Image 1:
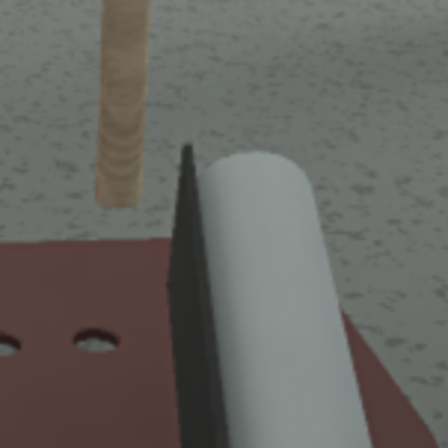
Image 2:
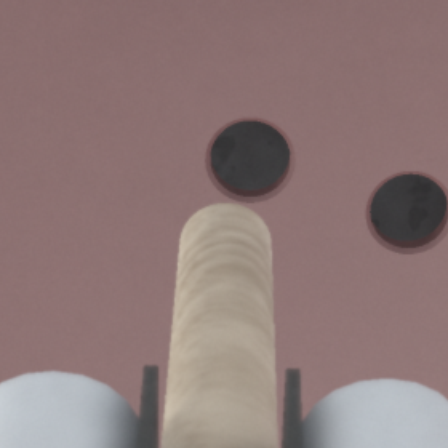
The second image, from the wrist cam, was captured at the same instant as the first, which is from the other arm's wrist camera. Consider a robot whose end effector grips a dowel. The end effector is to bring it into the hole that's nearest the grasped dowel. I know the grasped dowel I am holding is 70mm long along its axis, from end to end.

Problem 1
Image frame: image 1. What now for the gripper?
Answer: Shift the dowel 2.4 mm to the left. Then guide it straight in.
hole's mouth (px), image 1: [95, 338]
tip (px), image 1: [117, 199]
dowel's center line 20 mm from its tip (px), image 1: [122, 83]
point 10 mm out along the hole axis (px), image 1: [98, 285]
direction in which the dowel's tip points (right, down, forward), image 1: [-0.04, 0.97, 0.23]
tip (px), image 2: [225, 245]
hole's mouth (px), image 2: [250, 160]
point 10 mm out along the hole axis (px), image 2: [250, 194]
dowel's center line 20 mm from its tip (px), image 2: [222, 352]
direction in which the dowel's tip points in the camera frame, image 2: [-0.05, -0.38, 0.93]
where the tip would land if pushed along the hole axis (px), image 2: [228, 150]
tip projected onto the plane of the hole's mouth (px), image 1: [109, 338]
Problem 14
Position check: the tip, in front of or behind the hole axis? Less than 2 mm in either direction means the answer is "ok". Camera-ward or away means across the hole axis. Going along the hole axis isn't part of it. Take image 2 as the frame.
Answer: ok
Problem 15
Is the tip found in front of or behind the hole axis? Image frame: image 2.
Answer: in front
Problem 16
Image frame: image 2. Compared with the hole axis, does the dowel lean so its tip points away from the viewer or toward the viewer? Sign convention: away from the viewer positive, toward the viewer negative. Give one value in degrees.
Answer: -2
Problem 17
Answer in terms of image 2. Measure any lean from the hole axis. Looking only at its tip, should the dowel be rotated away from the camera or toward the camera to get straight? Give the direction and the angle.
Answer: Away from the camera, 2°
